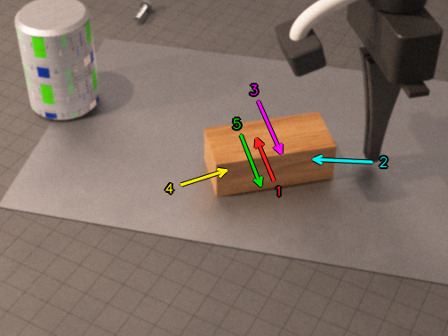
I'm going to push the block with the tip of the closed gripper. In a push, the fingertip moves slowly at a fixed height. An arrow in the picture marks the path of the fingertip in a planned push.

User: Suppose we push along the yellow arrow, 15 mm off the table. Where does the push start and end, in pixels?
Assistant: From (181, 184) to (225, 170)

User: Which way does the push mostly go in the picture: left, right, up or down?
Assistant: right

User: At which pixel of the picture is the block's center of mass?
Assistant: (268, 153)

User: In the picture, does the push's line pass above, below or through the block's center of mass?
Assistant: Through it

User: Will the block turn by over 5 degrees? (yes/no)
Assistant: no
